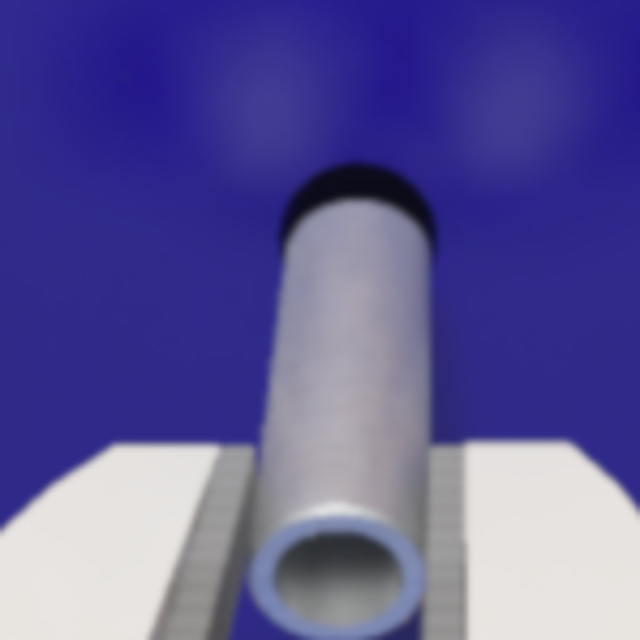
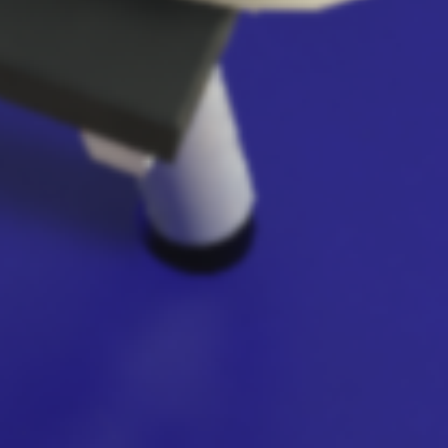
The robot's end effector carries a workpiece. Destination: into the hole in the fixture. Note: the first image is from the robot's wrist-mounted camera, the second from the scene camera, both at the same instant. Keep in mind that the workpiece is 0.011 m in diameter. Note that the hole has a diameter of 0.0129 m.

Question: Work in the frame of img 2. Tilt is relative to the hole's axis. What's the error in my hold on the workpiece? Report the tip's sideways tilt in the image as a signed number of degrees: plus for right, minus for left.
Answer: 17°
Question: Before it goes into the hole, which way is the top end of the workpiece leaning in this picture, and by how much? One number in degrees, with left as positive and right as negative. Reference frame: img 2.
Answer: 17°
